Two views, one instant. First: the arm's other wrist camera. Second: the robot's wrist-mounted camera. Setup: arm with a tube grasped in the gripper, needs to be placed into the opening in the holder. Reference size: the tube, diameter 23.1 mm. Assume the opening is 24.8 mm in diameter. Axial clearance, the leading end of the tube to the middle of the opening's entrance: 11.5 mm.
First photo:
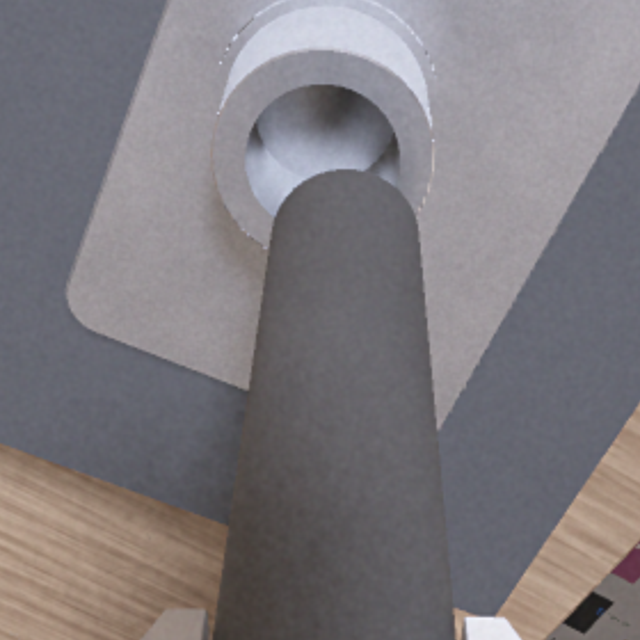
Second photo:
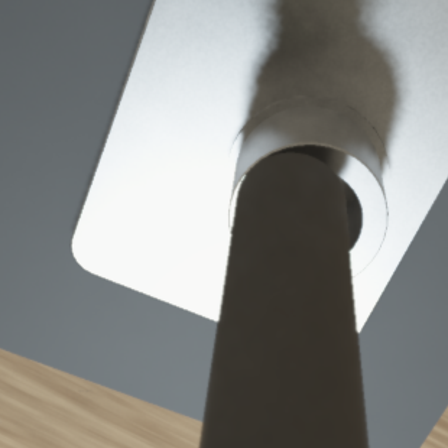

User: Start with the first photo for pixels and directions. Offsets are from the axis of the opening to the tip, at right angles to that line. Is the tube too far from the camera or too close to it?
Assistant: Too far from the camera, by 8.2 mm.
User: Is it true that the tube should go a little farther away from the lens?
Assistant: No
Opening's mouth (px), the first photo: (322, 161)
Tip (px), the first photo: (345, 240)
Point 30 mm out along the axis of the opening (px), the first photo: (317, 237)
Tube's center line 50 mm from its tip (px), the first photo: (340, 404)
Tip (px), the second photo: (290, 206)
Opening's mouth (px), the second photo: (308, 220)
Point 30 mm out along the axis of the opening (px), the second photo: (308, 283)
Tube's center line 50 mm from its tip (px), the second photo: (287, 327)
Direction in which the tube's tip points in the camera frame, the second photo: [0.03, -0.56, 0.83]
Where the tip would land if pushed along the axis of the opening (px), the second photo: (291, 185)
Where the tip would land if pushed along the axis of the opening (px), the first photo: (346, 211)
